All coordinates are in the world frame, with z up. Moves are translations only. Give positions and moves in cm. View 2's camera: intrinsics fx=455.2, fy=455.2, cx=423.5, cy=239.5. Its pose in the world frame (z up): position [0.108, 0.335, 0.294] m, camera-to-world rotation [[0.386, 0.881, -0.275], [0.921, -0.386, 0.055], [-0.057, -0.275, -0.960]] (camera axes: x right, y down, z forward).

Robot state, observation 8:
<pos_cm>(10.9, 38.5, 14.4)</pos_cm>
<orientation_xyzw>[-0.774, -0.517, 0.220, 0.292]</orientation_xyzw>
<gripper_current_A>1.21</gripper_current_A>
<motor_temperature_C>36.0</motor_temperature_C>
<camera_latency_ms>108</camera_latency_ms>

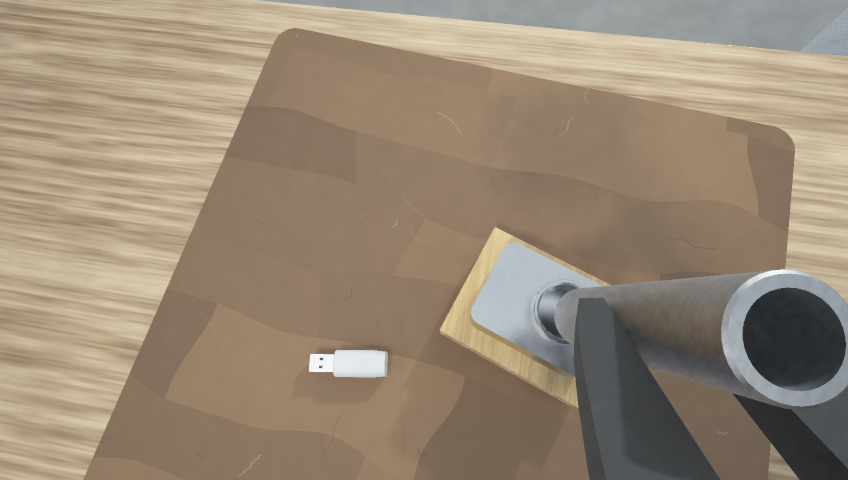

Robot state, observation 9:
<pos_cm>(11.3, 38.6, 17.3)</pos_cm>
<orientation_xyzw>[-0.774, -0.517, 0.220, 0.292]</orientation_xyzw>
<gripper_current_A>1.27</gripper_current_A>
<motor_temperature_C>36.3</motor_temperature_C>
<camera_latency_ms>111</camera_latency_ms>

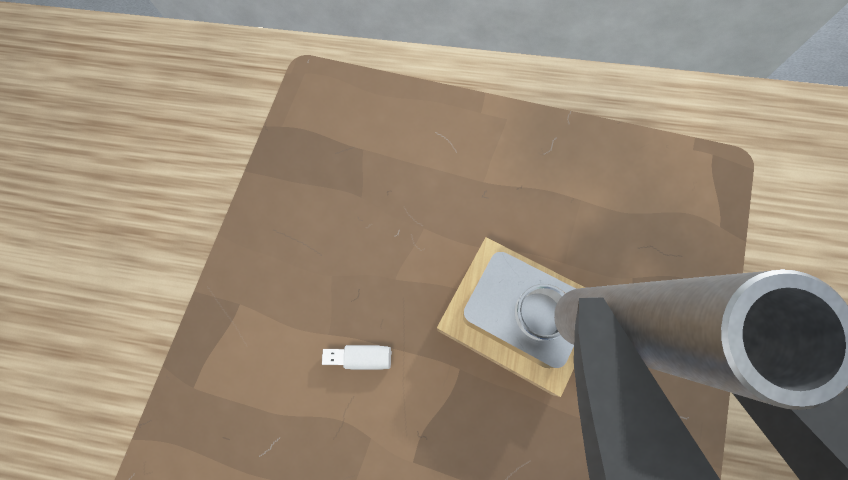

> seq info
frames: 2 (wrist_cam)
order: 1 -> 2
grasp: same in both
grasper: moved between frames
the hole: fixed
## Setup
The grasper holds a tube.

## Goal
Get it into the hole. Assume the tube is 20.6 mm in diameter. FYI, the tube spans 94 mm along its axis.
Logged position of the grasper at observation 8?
(10.9, 38.5, 14.4)
